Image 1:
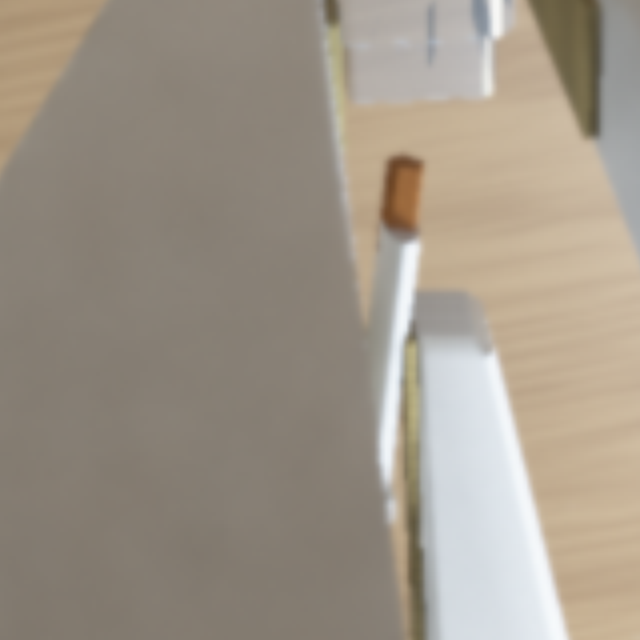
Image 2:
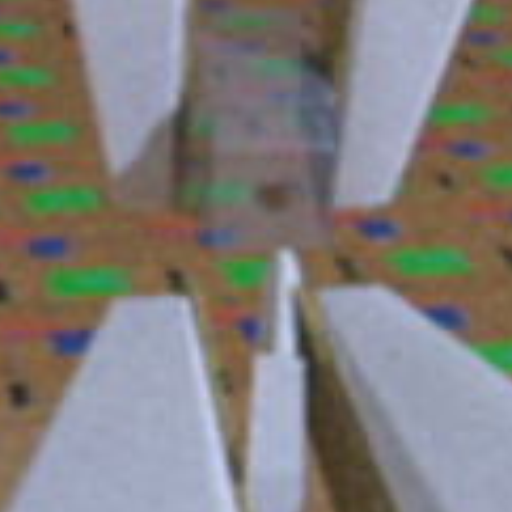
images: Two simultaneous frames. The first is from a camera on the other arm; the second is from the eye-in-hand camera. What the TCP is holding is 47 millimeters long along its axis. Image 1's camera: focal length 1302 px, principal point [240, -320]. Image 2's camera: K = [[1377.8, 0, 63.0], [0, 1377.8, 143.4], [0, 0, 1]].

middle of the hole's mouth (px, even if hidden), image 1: [411, 59]
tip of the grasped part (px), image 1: [406, 161]
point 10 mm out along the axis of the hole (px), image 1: [413, 155]
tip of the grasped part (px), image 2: [279, 269]
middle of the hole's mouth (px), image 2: [270, 200]
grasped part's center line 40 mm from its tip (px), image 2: [270, 472]
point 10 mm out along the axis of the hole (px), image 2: [284, 255]
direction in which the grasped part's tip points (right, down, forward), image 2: [0.17, -0.26, 0.95]
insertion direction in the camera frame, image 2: [0.00, -0.49, 0.87]
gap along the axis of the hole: 11.2 mm
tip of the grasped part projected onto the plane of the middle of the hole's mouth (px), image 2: [264, 206]
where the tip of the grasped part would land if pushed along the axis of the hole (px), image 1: [404, 55]
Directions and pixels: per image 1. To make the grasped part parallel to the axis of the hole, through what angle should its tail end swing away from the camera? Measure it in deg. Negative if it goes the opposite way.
16
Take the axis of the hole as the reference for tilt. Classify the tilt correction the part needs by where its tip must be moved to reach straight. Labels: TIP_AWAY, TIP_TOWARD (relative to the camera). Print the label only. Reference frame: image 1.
TIP_TOWARD
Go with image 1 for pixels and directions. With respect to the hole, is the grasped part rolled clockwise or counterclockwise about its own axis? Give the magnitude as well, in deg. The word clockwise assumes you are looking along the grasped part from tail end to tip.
Unclear from this view: somewhere between 7° clockwise and 28° counterclockwise. I'd look again from closer, or from another side.
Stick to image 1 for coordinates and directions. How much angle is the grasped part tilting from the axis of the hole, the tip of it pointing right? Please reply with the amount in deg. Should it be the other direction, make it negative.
8
